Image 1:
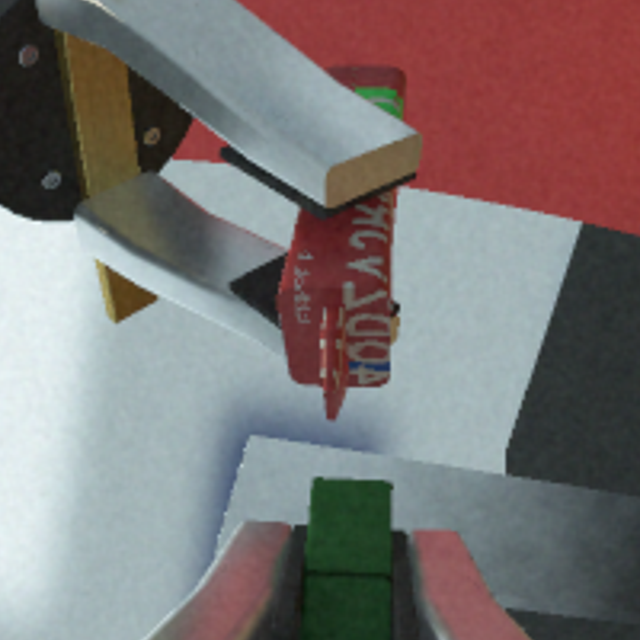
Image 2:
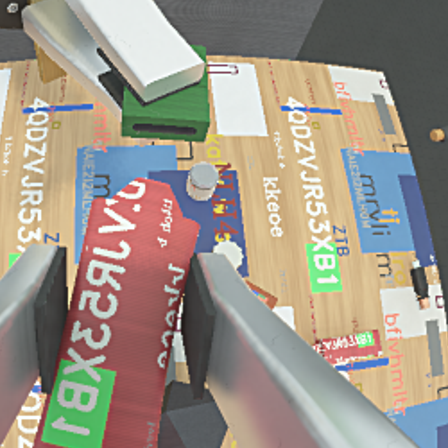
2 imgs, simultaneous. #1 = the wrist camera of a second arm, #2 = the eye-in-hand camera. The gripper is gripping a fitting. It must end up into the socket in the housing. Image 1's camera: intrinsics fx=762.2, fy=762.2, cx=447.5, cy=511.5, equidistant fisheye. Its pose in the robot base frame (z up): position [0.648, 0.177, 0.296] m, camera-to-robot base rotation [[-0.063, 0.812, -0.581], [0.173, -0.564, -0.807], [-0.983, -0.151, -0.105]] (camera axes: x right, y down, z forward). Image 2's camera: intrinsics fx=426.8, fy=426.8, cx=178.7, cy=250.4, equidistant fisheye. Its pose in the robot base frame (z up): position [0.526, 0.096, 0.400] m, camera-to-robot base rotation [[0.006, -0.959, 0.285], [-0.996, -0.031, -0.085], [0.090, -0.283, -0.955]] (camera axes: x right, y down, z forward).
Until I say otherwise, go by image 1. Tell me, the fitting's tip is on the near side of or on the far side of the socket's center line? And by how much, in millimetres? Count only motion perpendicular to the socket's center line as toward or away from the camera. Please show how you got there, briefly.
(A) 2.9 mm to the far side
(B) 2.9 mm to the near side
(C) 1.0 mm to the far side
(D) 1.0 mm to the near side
Image 1: tip at [330, 406], socket at [349, 534]
Image 2: tip at [153, 182], socket at [164, 129]
Let g be the gap along the axis, d the offset away from image 1's camera, and s the offset to the right in image 1
s ≈ -4.0 mm
In image 1 it looks 18.5 mm out along the axis: 0.84 g - 0.54 d - 0.01 s = 18.5
In image 2 it looks -2.6 mm across the axis (right is positive): 1.0 d - 0.07 s = -2.6
Solving: g = 20.1 mm, d = -2.9 mm
=> B
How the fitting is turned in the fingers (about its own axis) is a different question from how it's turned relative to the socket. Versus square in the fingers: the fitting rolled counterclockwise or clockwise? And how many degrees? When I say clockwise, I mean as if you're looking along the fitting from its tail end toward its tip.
Clockwise, 4 deg
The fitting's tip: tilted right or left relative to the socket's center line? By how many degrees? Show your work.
Tip at [330, 406]
30 mm back along its center line: [345, 257]
If it were straight, that would be at [342, 279]
The difference has a component of 1.2 px right
At about 5.85 px/mm, that's 1.2 / 5.85 = 0.2 mm
Its tail end leans asin(0.2 / 30) = 0° that way
=> 0 deg
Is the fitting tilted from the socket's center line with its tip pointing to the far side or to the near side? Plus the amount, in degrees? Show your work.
Tip at [330, 406]
30 mm back along its center line: [345, 257]
If it were straight, that would be at [342, 279]
The difference has a component of 24.2 px to the near side
At about 4.6 px/mm, that's 24.2 / 4.6 = 5.3 mm
Its tail end leans asin(5.3 / 30) = 10° that way, so its tip points to the far side
=> Far side, 10 deg
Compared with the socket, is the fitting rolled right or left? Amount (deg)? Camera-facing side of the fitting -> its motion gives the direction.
Left, 4 deg
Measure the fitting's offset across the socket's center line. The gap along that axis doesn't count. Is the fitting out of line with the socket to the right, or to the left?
left
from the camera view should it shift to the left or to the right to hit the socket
to the right
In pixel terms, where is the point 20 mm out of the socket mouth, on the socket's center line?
[355, 421]
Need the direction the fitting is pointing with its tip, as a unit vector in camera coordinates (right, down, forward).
[0.00, 0.91, -0.42]
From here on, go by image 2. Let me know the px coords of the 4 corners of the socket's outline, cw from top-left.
[133, 122], [197, 127], [195, 135], [132, 131]
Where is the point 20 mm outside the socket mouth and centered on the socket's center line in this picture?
[163, 190]
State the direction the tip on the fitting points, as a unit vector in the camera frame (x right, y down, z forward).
[0.17, -0.91, 0.38]
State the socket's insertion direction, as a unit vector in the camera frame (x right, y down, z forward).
[0.00, -0.93, 0.37]
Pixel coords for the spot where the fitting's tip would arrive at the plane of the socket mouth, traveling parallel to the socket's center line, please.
[155, 119]
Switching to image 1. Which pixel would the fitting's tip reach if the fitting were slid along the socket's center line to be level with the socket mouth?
[320, 520]
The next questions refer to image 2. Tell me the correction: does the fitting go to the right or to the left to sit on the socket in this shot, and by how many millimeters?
To the right, 2.7 millimeters
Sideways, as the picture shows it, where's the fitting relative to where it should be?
Too far left
